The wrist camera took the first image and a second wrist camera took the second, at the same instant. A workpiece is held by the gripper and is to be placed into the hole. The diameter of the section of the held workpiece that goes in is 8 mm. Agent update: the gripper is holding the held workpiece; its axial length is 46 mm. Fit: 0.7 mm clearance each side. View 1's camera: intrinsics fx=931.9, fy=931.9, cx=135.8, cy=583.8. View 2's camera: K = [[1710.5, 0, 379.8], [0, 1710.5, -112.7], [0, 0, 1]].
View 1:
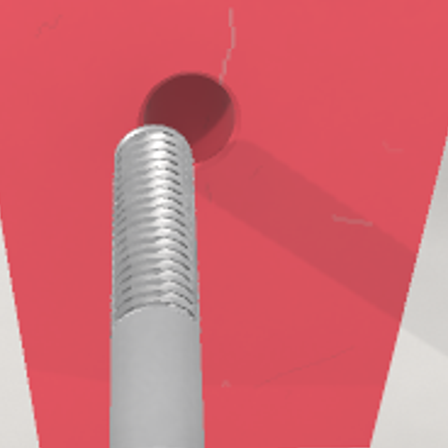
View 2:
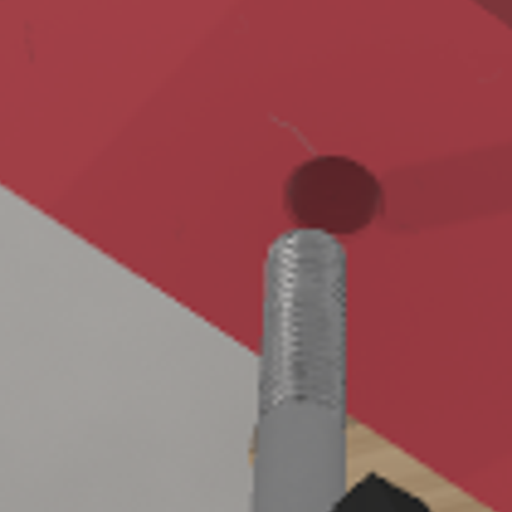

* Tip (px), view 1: [153, 158]
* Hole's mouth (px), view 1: [189, 124]
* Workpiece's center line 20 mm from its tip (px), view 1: [155, 308]
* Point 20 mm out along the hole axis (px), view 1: [196, 243]
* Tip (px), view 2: [307, 257]
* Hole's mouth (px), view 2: [333, 199]
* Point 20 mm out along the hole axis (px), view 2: [310, 323]
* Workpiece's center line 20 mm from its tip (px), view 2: [301, 405]
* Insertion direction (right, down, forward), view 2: [0.08, -0.39, 0.92]
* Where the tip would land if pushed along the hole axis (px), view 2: [313, 224]
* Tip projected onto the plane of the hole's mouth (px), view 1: [152, 127]

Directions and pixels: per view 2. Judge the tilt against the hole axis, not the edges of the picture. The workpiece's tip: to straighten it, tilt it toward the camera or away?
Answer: Away, by 3.6°.

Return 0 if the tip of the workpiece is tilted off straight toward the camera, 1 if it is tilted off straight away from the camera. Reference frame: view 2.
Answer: 0

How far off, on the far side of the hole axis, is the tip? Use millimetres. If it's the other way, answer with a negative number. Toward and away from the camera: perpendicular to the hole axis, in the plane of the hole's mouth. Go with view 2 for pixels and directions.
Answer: 3.4

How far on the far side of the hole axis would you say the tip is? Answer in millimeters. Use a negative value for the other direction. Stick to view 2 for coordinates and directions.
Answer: 3.4

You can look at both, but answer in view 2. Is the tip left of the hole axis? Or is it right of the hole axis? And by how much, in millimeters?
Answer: Left, 1.5 mm

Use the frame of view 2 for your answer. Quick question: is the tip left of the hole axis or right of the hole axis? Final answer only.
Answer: Left
